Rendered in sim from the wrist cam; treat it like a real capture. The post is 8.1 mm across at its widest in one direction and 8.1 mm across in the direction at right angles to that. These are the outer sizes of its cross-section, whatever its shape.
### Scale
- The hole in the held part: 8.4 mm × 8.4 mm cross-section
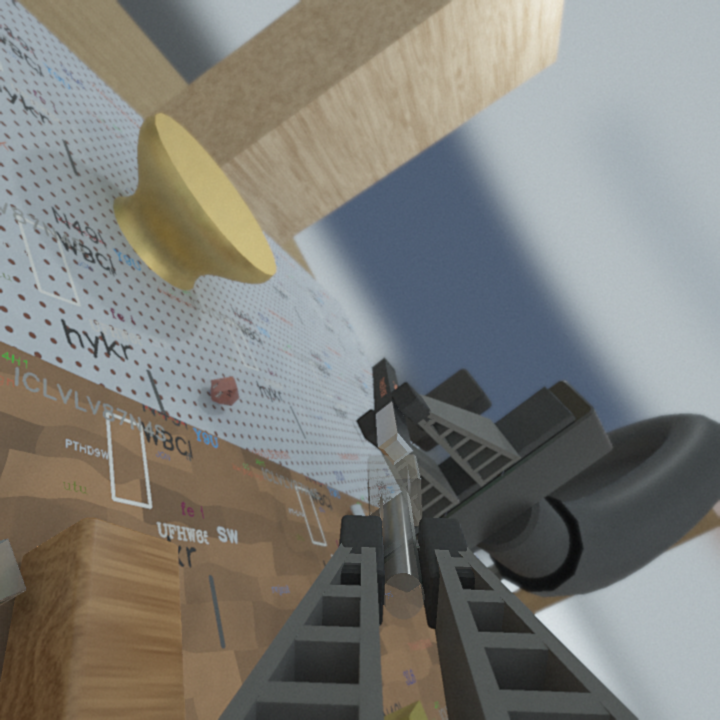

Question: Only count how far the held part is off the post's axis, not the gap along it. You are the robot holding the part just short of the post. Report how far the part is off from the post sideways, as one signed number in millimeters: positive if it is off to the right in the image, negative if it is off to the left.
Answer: -2.0 mm
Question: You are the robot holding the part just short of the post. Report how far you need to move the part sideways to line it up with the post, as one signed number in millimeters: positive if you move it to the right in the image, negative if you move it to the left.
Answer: +2.0 mm
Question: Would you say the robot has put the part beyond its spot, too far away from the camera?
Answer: No
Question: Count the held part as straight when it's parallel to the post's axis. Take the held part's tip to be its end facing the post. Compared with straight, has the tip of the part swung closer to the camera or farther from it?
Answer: closer
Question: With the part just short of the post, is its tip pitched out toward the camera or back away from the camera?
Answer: Out toward the camera
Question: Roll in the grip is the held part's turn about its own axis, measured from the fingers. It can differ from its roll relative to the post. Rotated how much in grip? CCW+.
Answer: +5°
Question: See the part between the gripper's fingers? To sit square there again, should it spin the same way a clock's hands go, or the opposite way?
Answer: It should spin the same way as a clock's hands, by 5°.
